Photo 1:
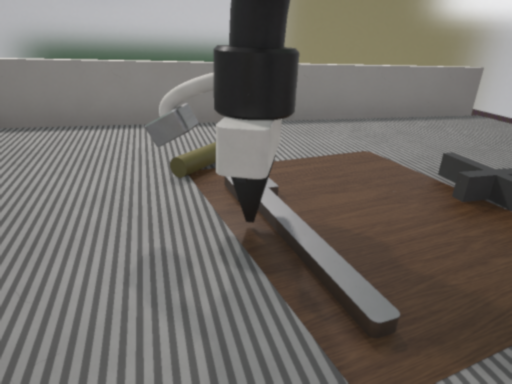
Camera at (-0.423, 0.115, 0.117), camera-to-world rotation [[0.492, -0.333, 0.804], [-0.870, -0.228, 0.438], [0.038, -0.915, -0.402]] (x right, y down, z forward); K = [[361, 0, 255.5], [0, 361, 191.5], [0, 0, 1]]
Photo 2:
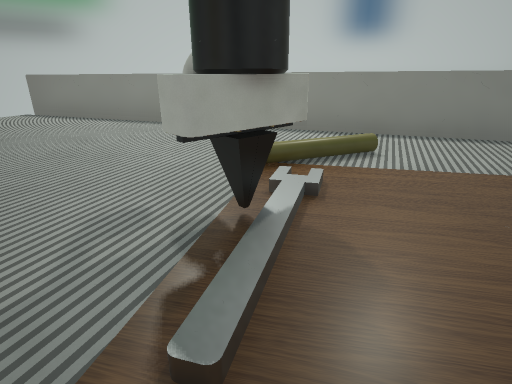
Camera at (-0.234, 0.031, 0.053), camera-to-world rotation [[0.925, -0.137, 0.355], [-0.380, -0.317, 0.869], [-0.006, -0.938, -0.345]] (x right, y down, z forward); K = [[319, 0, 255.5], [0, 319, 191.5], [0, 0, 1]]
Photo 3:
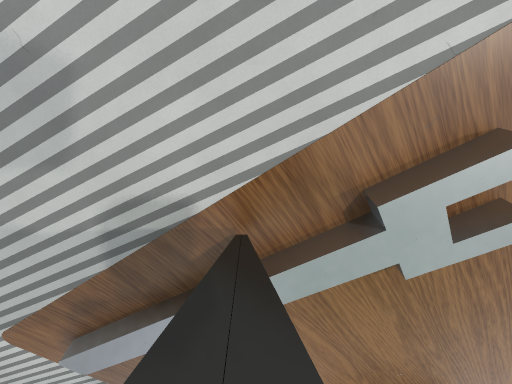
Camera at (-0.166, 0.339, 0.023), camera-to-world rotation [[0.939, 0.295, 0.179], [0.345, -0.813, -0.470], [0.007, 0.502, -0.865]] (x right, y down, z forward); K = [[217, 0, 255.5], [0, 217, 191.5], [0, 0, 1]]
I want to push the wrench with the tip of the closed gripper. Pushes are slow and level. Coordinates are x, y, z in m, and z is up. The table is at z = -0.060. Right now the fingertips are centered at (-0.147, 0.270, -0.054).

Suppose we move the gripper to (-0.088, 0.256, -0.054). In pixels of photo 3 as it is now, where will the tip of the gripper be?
(336, 285)

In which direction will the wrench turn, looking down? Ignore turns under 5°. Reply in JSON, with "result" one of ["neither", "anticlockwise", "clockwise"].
{"result": "clockwise"}

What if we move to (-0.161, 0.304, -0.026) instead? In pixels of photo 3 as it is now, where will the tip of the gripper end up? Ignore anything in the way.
(228, 212)
